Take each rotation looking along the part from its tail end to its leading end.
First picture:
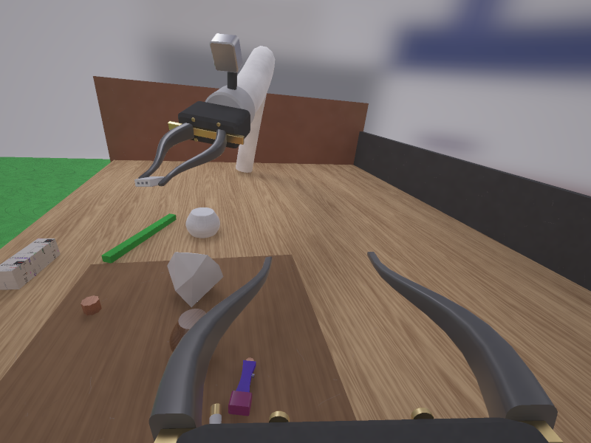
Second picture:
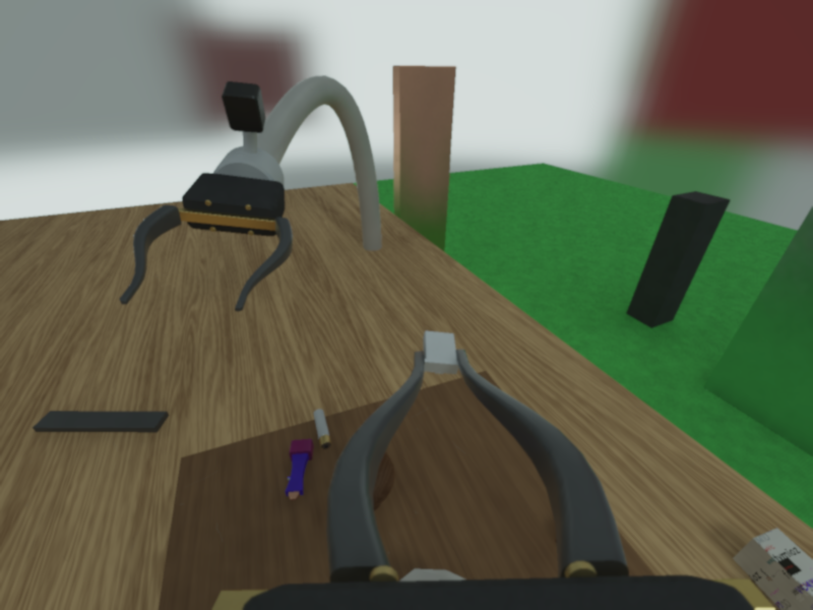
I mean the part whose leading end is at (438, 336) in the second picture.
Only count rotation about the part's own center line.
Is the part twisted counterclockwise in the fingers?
no

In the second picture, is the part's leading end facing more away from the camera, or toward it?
away
